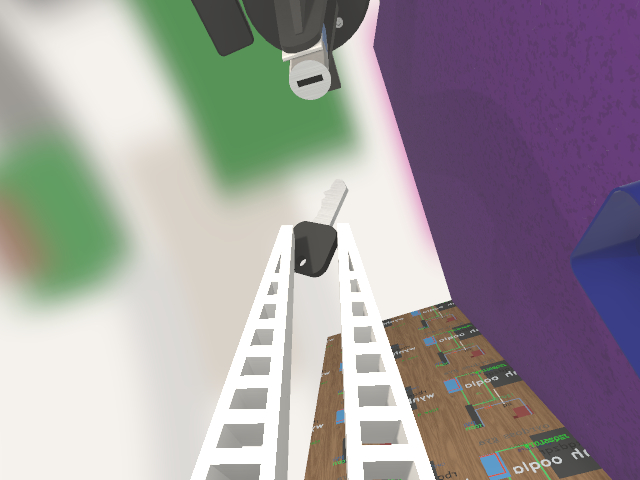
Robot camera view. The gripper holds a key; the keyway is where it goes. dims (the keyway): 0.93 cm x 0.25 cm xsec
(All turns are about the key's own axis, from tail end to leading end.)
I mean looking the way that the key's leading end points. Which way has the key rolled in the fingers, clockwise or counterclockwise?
Counterclockwise
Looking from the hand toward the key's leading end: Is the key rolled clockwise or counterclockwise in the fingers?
Counterclockwise
